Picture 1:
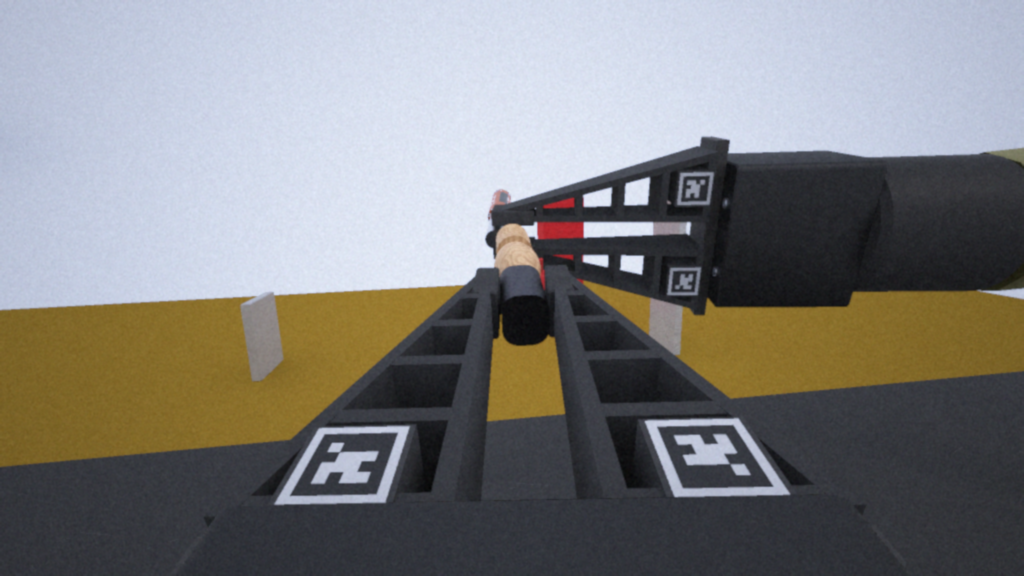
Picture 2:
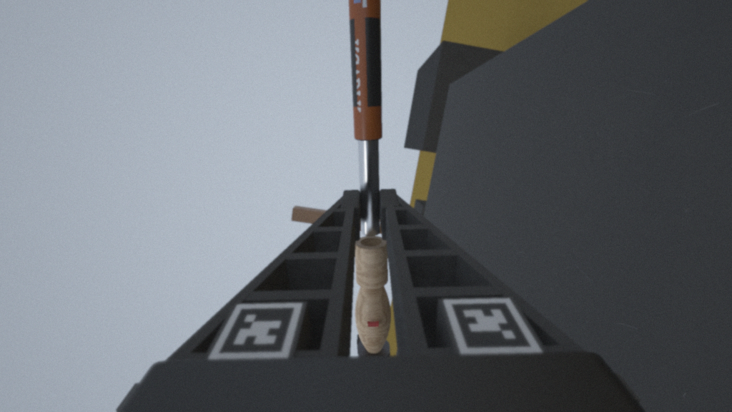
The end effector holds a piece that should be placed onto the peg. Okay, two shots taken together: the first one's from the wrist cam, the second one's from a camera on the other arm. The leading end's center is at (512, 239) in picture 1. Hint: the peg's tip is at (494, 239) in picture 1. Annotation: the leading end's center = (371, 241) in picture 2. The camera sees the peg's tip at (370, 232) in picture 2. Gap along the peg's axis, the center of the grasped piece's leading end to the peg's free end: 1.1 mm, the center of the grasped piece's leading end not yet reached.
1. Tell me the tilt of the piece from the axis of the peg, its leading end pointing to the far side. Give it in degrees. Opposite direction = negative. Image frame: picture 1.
0
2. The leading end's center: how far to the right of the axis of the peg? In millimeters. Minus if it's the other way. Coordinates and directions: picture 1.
9
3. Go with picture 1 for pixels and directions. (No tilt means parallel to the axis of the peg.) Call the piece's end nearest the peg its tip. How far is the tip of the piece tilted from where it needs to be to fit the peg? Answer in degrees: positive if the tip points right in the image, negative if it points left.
-3°
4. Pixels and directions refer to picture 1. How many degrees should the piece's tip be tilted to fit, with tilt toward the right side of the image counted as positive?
3°
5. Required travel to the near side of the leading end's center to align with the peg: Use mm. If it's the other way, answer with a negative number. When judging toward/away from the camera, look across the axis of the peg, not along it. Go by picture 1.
-1
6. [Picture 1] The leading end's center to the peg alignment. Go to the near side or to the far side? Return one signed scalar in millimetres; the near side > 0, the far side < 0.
-1
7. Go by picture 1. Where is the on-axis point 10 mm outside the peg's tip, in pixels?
(493, 245)
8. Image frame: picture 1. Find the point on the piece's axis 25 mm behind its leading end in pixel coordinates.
(514, 254)
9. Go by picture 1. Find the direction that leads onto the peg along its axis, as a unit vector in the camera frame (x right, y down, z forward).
[0.01, -0.38, 0.92]
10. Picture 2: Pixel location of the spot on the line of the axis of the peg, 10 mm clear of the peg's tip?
(371, 249)
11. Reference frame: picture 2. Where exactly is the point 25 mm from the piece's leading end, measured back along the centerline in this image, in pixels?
(372, 285)
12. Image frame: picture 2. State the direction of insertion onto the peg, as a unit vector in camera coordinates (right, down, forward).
[-0.03, -0.94, -0.35]
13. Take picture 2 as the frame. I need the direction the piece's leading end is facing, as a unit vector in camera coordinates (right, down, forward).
[-0.03, -0.96, -0.29]
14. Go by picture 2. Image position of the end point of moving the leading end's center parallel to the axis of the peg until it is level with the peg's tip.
(371, 239)
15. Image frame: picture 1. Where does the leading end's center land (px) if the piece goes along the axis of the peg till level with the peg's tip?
(512, 239)
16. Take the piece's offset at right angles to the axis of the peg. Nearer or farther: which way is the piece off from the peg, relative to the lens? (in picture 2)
Nearer
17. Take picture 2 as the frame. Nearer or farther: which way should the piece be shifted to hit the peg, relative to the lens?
Farther
